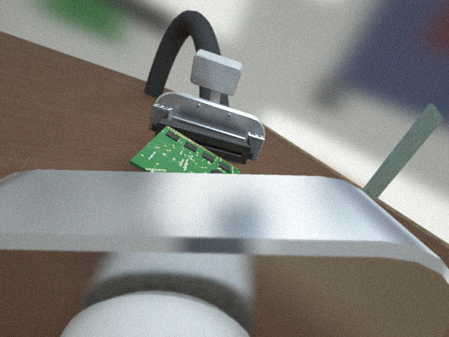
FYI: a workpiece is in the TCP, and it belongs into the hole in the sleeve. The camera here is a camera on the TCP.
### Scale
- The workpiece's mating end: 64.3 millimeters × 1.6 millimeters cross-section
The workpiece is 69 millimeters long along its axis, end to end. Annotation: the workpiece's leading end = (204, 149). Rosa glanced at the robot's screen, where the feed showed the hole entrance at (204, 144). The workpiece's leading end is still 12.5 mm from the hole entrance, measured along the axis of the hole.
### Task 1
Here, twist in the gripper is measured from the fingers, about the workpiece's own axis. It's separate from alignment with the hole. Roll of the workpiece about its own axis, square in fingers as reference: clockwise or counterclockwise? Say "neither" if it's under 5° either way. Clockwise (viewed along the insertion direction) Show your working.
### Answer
Across its leading end, its midline runs from (168, 127) to (237, 169)
Square in the fingers, that would run from (163, 147) to (244, 150)
So it's rolled about 31° clockwise
So: Clockwise
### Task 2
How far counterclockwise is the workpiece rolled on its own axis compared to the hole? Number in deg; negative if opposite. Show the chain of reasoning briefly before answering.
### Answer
Across its leading end, its midline runs from (168, 127) to (237, 169)
Matched to the hole, that would run from (164, 137) to (242, 160)
So it's rolled about 16° clockwise
So: -16
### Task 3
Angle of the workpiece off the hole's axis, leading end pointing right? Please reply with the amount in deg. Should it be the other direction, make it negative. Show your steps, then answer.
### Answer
Leading end at (204, 149)
30 mm back along its center line: (200, 164)
If it were straight, that would be at (205, 162)
The difference has a component of 5.1 px left
At about 1.56 px/mm, that's 5.1 / 1.56 = 3.3 mm
Its tail end leans asin(3.3 / 30) = 6° that way, so its leading end points right
So: 6
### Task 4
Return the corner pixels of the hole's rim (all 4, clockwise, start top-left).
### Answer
(165, 132), (241, 153), (240, 155), (164, 135)
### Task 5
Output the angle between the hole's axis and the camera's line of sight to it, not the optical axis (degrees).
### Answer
15
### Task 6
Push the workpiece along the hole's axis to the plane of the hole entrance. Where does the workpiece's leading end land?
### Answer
(203, 144)
